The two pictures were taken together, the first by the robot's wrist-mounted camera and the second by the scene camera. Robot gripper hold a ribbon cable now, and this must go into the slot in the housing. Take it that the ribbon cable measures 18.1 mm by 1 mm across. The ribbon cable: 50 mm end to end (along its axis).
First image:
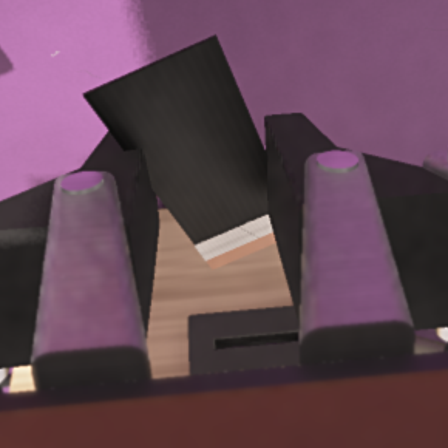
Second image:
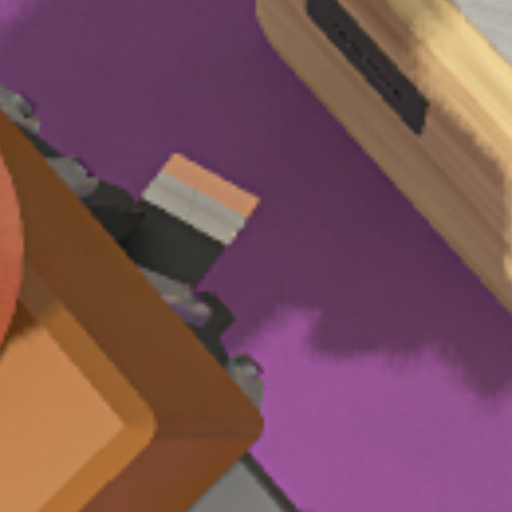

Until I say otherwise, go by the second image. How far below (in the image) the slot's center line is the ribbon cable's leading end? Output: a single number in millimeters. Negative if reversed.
+1.9
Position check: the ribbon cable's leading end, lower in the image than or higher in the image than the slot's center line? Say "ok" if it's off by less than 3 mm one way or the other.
ok
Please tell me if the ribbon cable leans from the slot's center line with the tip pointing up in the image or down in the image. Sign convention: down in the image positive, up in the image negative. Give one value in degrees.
-15
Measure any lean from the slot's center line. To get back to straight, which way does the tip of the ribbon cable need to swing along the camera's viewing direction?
Toward the camera
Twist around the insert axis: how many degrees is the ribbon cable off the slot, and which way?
11°, counterclockwise
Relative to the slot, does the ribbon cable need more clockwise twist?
Yes.
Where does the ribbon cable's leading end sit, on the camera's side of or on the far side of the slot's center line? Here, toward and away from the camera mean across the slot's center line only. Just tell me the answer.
far side
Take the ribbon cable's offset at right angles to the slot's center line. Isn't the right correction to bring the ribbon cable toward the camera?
Yes
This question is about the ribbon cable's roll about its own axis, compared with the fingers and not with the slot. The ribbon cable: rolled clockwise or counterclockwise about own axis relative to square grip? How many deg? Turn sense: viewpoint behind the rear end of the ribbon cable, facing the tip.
11° counterclockwise
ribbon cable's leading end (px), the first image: (255, 249)
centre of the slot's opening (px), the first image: (256, 339)
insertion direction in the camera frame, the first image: [0.04, 0.69, 0.72]
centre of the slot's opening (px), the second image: (362, 57)
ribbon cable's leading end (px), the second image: (217, 177)
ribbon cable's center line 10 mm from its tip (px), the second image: (183, 221)
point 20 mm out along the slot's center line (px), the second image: (273, 123)
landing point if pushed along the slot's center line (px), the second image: (361, 72)
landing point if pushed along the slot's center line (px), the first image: (253, 314)
